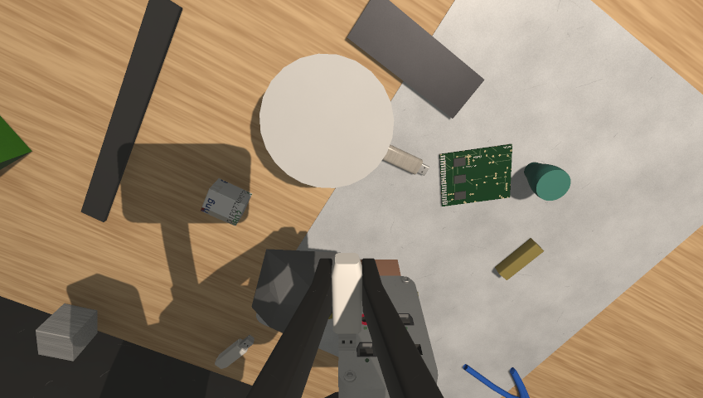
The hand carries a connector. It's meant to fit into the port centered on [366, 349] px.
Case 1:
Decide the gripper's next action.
Shift the connector 9.3 mm to the right and 5.1 mm further from the camera. Then guide it straight in.
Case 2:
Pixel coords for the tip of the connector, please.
[347, 344]
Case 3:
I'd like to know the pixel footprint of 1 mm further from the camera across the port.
1.6
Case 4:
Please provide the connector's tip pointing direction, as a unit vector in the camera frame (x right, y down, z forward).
[0.00, 0.90, 0.43]
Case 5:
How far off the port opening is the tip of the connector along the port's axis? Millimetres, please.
8.2 mm
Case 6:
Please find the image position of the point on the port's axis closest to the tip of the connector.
[366, 337]
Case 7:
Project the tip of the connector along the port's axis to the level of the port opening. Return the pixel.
[347, 357]
